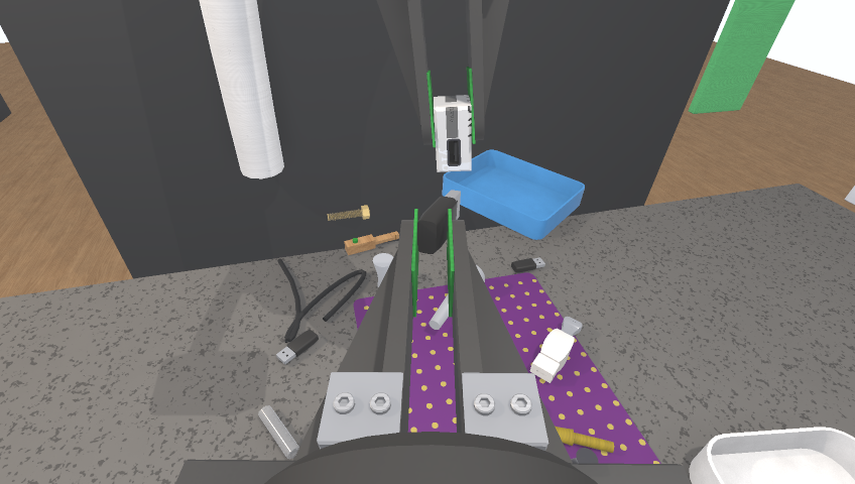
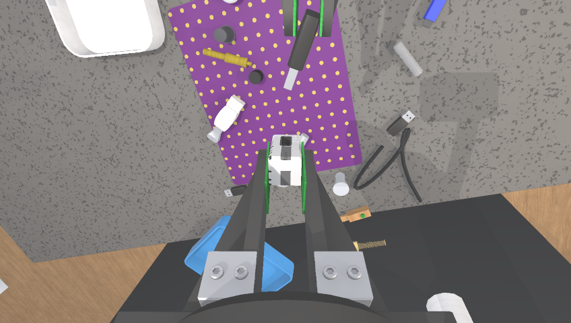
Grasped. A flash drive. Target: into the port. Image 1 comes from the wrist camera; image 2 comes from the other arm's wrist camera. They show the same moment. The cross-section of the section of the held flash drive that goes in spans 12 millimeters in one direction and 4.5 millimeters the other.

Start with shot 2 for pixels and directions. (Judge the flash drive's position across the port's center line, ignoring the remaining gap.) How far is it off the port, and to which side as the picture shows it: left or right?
1.0 mm to the right
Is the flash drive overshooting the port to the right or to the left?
right
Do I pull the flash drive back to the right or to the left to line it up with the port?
left
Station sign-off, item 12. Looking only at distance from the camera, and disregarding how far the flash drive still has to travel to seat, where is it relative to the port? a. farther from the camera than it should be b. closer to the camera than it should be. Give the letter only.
a
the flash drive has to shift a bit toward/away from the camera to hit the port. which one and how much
toward, 9.8 mm
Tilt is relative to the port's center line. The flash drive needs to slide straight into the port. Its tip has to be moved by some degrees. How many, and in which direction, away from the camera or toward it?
14 degrees, toward the camera.
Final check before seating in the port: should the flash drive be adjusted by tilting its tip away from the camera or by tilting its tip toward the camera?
It should be adjusted by tilting its tip 14° toward the camera.
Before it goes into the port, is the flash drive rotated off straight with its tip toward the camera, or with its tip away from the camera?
It's rotated with its tip away from the camera.
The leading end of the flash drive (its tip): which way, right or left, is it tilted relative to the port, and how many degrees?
Left, 17°
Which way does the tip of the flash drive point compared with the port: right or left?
Left
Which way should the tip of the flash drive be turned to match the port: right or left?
Right
